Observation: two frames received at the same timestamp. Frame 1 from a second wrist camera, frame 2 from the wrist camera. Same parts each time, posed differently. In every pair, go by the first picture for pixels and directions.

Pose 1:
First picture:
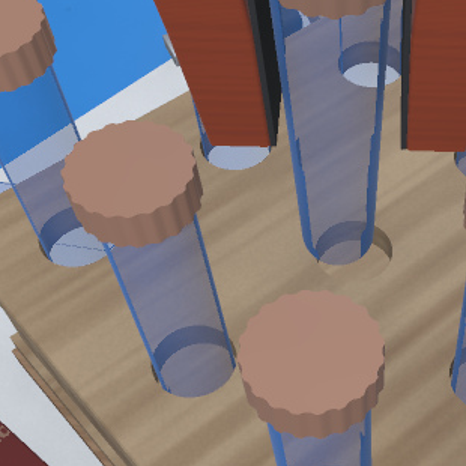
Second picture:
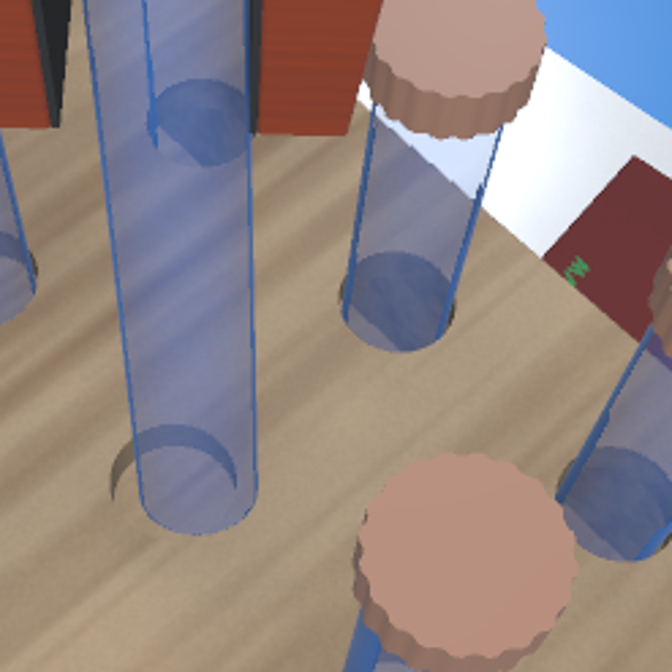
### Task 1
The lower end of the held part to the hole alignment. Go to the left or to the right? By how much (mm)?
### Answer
3.3 mm right
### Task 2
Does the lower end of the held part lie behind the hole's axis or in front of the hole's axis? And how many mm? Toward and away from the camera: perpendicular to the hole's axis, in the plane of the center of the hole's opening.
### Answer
3.2 mm behind
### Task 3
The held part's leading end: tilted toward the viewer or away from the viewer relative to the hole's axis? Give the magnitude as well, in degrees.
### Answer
18 degrees away
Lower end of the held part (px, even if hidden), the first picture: (338, 233)
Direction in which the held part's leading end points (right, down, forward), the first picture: [-0.09, 0.23, 0.97]

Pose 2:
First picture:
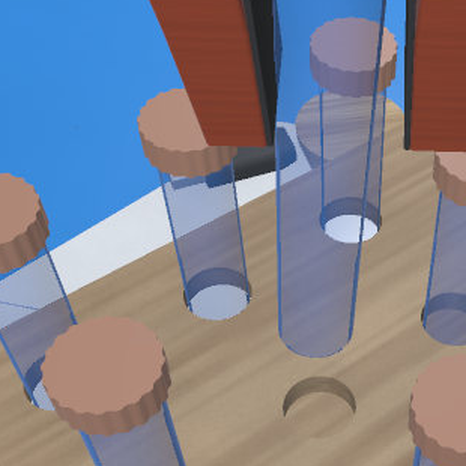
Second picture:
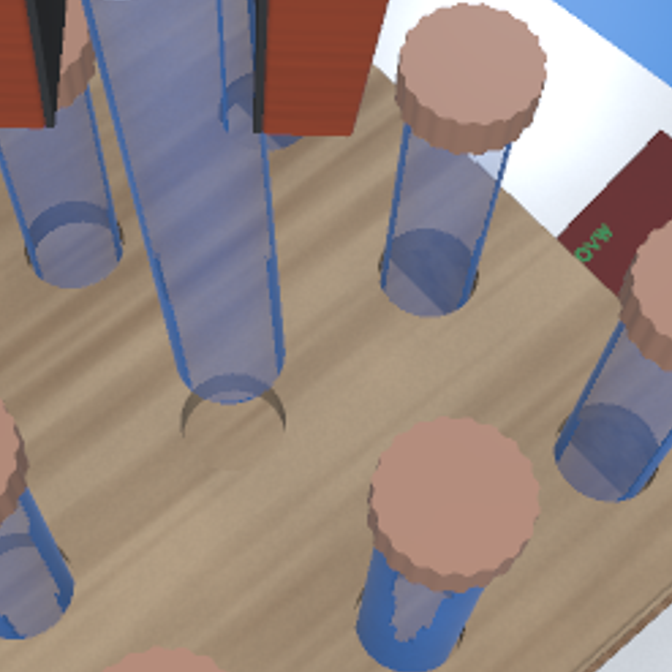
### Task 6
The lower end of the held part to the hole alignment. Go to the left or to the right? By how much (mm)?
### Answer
0.3 mm right
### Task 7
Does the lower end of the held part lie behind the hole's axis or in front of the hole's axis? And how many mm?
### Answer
1.8 mm behind
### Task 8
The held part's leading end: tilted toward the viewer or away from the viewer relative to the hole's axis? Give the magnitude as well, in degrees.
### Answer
1 degree away
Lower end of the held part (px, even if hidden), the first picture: (315, 329)
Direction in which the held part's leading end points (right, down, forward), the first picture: [-0.13, 0.56, 0.82]

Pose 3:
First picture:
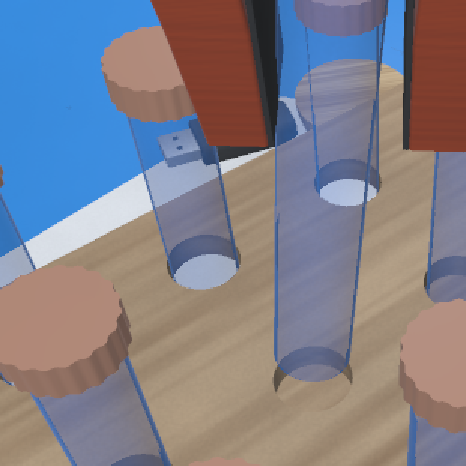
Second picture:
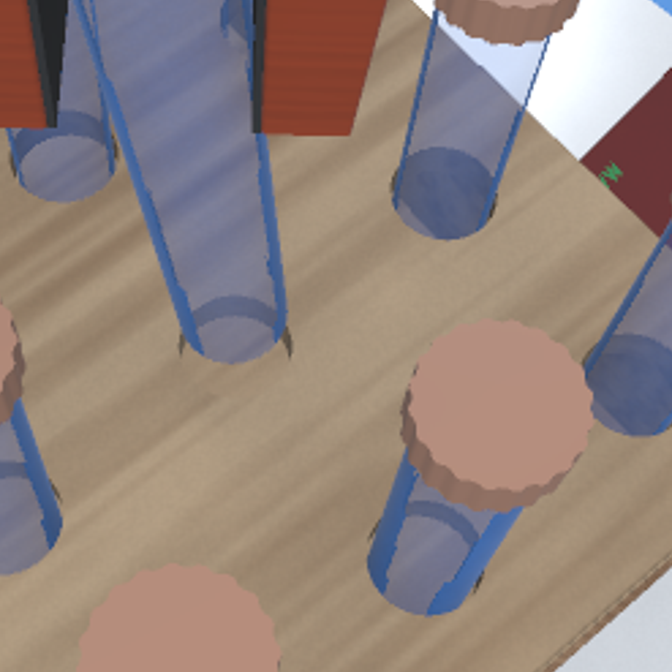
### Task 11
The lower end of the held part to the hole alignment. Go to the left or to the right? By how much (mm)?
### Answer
0.3 mm left
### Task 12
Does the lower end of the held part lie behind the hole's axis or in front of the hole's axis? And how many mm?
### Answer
0.5 mm in front
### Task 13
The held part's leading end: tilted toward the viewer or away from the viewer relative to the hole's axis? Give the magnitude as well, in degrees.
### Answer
4 degrees toward
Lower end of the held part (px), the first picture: (312, 355)
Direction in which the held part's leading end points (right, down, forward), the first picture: [-0.13, 0.64, 0.75]

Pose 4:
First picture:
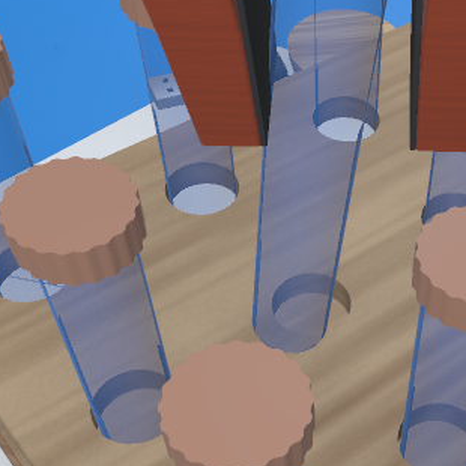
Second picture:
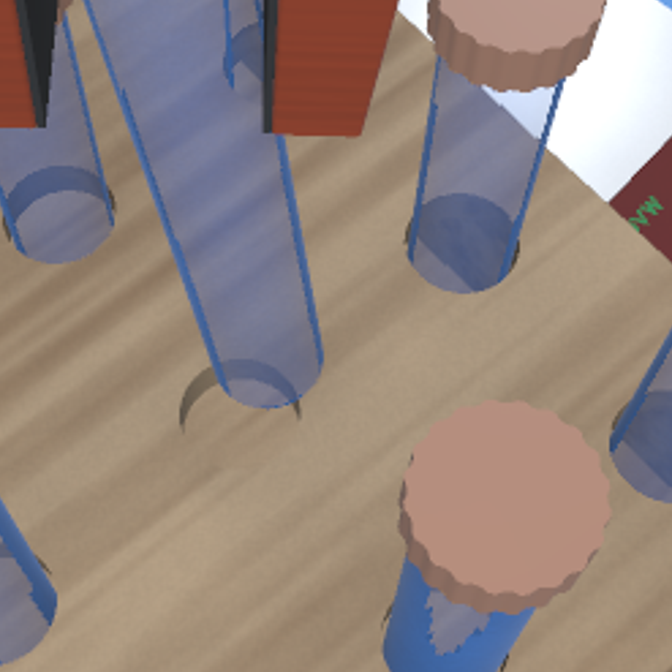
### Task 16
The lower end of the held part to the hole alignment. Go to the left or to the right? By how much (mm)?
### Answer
4.8 mm right
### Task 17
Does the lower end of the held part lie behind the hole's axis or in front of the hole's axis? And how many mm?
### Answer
6.7 mm in front
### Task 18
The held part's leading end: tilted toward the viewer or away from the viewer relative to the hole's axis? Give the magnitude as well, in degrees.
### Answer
2 degrees away
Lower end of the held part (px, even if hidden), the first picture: (289, 324)
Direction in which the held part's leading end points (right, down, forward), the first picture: [-0.20, 0.54, 0.82]
